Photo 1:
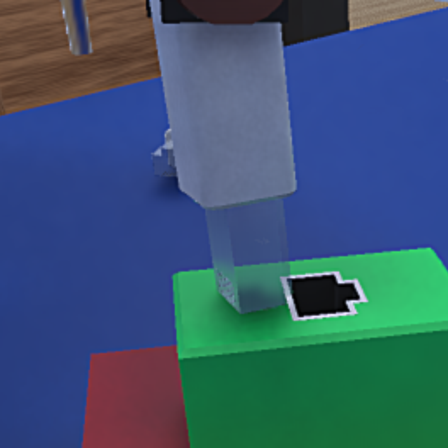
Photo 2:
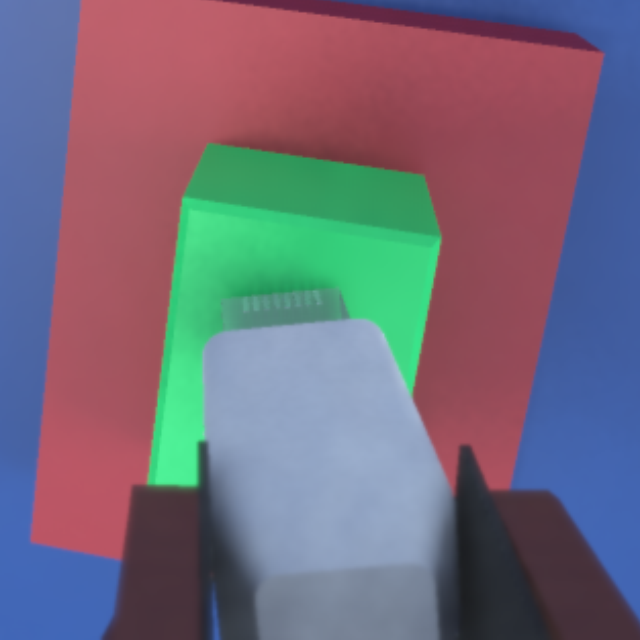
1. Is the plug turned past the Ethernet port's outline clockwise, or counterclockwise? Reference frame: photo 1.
counterclockwise

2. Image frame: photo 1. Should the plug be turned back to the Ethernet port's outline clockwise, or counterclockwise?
clockwise

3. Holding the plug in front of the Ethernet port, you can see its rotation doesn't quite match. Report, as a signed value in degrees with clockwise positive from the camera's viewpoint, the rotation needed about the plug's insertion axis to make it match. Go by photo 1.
+13 degrees

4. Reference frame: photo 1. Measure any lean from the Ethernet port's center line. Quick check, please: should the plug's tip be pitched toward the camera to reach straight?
No

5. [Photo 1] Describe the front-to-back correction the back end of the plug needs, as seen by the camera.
Leaning toward the camera

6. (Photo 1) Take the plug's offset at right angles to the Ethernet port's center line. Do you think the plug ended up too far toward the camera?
Yes

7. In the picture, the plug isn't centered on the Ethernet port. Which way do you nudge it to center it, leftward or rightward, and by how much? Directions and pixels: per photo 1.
Rightward, 9.5 mm

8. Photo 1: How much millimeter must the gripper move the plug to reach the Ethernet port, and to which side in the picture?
9.5 mm to the right

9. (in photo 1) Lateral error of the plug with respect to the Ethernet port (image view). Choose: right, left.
Left

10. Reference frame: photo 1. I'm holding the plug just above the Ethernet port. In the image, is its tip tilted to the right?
Yes

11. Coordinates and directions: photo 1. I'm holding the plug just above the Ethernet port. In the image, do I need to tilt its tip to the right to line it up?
No
